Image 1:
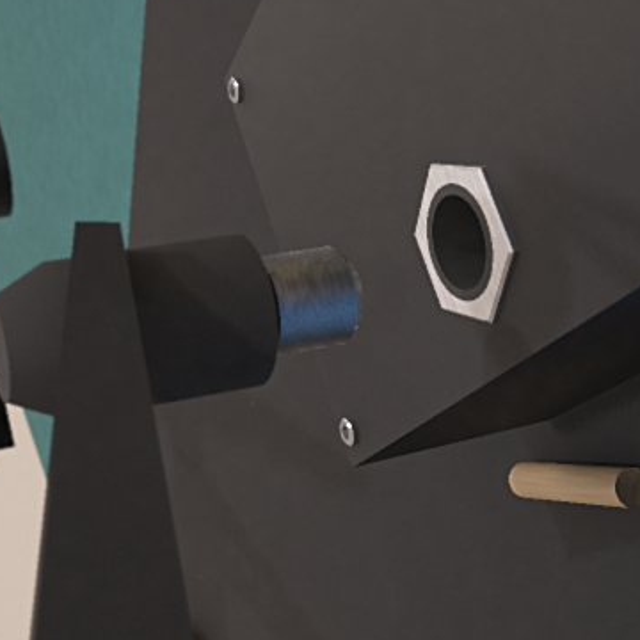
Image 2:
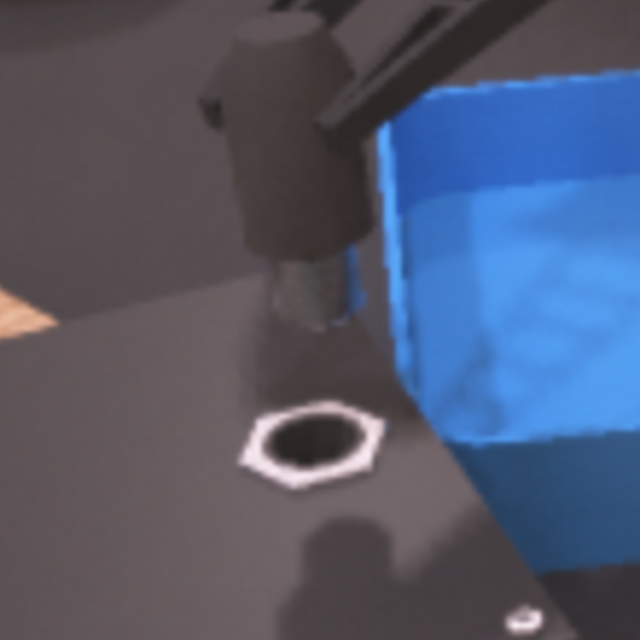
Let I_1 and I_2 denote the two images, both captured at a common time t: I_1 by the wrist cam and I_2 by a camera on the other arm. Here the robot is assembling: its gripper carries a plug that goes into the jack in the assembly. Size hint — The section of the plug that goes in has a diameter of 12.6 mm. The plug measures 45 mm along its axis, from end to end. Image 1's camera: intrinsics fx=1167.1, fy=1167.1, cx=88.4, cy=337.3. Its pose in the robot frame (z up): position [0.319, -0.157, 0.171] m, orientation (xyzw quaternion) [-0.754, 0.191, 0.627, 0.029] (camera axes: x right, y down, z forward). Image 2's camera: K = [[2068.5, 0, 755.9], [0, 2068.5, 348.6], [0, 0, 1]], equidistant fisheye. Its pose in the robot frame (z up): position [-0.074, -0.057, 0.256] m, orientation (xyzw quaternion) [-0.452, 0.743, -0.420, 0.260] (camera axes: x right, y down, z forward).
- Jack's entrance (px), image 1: (458, 242)
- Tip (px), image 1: (346, 293)
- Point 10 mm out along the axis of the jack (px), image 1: (390, 256)
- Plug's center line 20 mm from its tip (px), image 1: (199, 317)
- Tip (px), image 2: (323, 315)
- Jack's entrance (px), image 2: (313, 440)
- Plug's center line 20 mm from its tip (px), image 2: (303, 193)
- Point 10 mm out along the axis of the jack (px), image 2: (305, 384)
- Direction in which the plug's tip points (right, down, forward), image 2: [0.05, 0.87, 0.49]
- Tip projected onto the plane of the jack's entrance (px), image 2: (337, 424)
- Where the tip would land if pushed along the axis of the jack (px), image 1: (479, 266)
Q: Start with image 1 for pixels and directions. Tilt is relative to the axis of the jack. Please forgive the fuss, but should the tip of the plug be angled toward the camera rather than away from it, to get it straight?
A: Yes
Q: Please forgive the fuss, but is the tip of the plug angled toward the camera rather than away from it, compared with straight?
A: No
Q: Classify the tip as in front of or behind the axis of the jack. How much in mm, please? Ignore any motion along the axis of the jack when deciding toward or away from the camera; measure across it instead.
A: In front, 4 mm
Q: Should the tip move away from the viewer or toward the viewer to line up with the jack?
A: Away
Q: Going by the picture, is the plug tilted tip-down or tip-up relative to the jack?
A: tip-down
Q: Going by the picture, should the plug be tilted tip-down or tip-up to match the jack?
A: tip-up
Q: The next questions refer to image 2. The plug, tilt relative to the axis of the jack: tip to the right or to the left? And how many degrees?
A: Right, 2°
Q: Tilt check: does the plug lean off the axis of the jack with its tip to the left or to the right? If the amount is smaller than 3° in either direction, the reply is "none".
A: none
